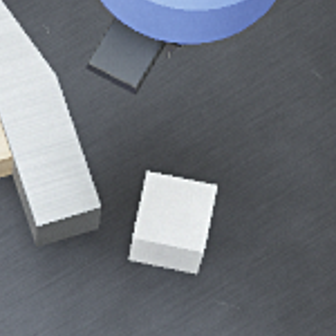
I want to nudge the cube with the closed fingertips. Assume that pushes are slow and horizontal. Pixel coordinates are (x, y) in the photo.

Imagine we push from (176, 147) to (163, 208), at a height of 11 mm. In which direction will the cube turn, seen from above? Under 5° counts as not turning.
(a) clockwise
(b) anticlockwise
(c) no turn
b
